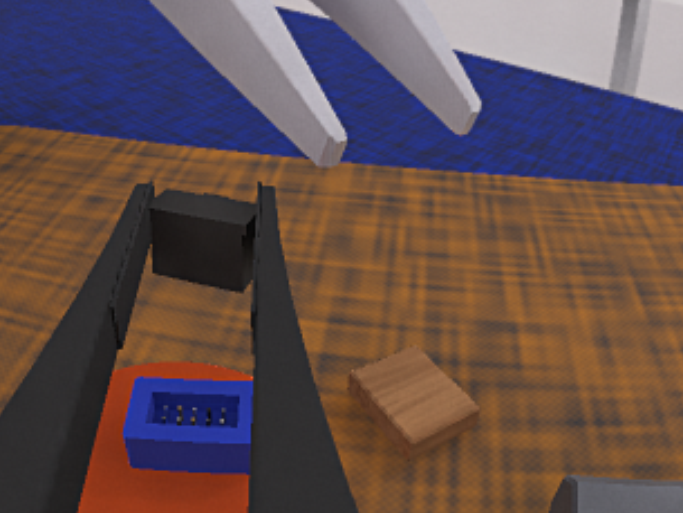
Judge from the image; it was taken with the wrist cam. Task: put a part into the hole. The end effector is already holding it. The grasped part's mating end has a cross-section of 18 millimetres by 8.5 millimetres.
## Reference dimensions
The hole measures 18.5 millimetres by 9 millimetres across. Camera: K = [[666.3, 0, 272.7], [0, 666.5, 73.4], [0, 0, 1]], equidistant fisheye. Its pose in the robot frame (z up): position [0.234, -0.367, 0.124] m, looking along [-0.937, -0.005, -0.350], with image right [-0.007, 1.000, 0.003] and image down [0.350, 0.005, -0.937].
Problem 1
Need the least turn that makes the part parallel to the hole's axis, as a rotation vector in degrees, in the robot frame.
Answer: [0, 7, 0]

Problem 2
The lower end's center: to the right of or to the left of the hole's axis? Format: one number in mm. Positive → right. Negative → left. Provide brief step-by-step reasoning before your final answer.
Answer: Lower end at [206, 273], hole at [193, 409]
Gap along the axis ≈ 30.0 mm
Pushed straight in, it lands at [213, 382]
Its miss has a component of 23.0 px right
Scale that way ≈ 4.81 px/mm
Offset = 23.0 / 4.81 = 4.8 mm
Answer: 4.8

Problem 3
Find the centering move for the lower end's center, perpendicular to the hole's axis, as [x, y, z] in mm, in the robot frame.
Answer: [8.0, -3.6, 0.0]

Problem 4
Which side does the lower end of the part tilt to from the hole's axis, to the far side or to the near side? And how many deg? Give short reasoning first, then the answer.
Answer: If it were straight, the part would be seen about 52° from end-on
It's seen about 59° from end-on
Its tail end leans 59 - 52 = 7° to the far side, so its lower end points to the near side
Answer: Near side, 7°

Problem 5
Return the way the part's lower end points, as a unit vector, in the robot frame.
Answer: [0.12, -0.01, -0.99]

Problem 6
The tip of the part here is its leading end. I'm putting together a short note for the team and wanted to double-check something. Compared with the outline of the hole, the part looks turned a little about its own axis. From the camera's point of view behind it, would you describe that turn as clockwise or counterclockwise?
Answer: Clockwise

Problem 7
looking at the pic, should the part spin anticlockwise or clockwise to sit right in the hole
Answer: anticlockwise

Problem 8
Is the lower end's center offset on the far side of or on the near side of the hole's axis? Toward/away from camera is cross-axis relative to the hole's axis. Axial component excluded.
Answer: Far side

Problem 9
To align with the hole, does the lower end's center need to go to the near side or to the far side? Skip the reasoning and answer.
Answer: Near side

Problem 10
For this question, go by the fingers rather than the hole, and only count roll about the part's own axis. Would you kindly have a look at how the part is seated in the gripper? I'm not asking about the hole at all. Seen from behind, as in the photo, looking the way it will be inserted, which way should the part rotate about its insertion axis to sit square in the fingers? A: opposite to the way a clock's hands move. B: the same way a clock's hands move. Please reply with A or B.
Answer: A

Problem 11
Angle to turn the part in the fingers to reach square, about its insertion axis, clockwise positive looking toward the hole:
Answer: -19°
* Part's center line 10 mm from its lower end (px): [204, 226]
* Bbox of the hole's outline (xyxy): [145, 391, 239, 427]
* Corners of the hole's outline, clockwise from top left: [151, 391], [239, 395], [237, 427], [145, 423]
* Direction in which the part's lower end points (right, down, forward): [-0.01, 0.97, 0.24]
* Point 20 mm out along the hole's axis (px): [185, 340]
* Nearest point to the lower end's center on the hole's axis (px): [181, 300]
